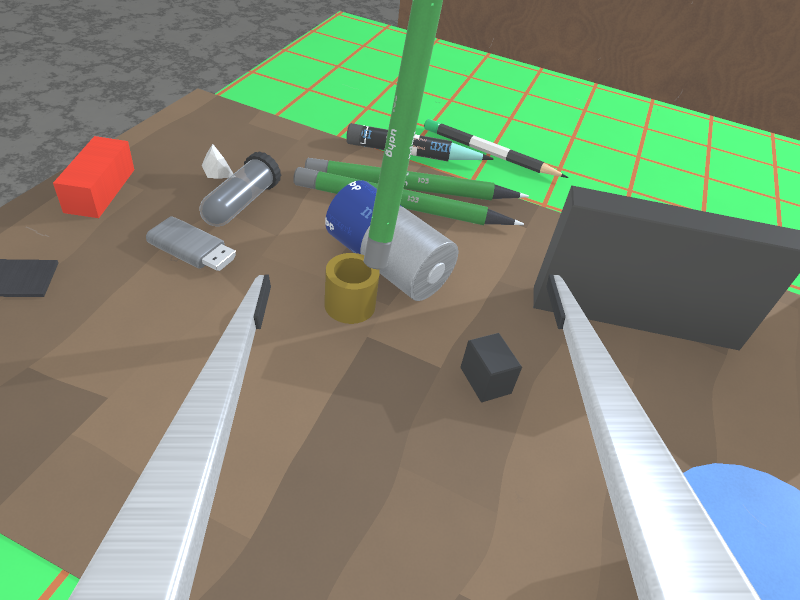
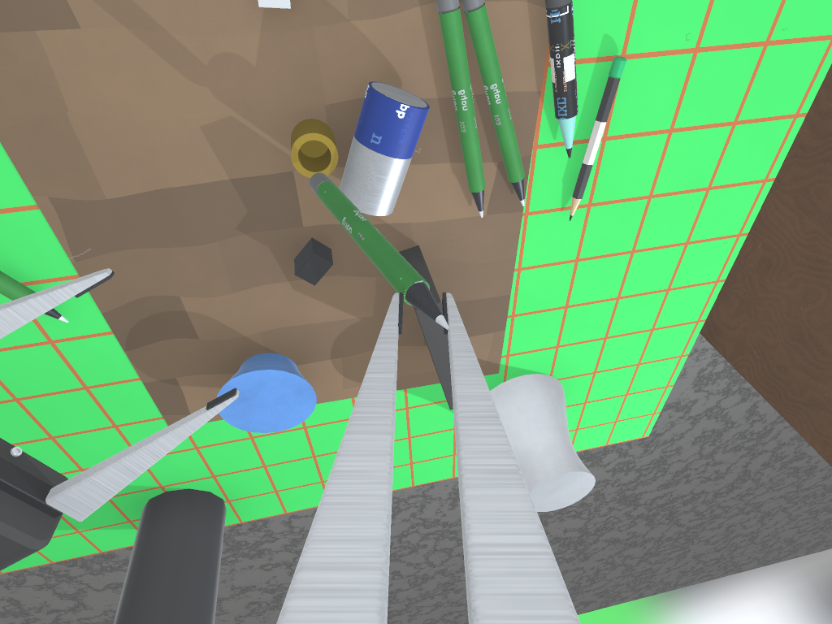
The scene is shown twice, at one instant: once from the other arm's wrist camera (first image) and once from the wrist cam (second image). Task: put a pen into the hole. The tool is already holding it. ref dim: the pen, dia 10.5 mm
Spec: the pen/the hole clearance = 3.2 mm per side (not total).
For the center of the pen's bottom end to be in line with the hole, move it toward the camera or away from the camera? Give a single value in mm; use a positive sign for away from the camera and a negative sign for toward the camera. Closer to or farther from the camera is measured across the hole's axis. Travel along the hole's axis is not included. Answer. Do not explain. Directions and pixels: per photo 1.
3.8
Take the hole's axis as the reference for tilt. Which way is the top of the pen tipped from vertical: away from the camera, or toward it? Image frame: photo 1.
away
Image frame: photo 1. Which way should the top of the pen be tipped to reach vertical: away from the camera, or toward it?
toward
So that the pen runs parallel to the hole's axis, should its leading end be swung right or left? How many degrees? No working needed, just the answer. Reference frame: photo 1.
right, 5°
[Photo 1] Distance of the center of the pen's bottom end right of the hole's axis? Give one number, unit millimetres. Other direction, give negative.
9.5
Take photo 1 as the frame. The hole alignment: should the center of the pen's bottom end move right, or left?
left
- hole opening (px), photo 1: x=352, y=270
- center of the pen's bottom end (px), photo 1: x=375, y=264
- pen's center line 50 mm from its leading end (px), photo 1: x=397, y=153
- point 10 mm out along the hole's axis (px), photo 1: x=354, y=253
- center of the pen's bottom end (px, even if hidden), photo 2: x=318, y=181
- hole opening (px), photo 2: x=314, y=156
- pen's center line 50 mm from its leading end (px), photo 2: x=354, y=221
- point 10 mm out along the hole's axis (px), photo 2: x=315, y=164
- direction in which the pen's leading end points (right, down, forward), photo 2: [-0.46, -0.55, 0.70]
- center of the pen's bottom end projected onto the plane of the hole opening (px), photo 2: x=317, y=175
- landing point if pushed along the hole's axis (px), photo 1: x=373, y=278
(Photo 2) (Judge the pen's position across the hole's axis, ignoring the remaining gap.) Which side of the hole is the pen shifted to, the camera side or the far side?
The far side, 10.2 mm.
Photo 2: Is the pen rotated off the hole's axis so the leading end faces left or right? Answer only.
left
